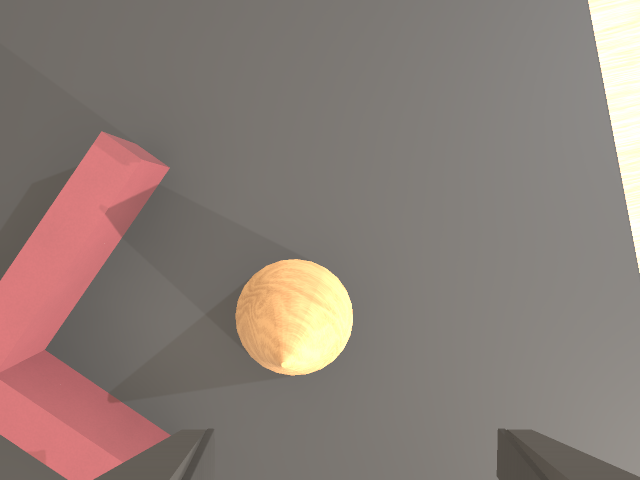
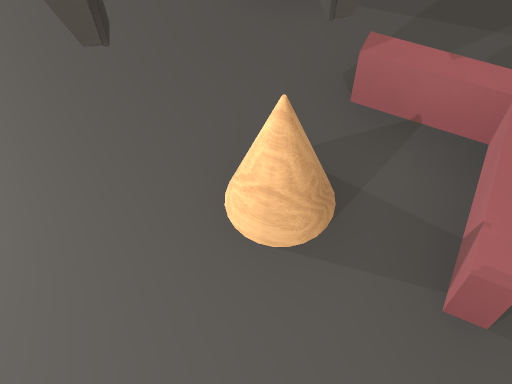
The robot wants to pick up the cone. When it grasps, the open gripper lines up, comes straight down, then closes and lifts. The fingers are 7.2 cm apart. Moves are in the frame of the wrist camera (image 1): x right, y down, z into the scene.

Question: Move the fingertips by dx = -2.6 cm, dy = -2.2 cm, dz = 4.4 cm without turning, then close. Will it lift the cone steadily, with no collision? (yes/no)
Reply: yes

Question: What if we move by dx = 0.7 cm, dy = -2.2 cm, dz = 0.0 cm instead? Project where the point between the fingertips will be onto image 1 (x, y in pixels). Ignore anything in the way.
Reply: [385, 367]
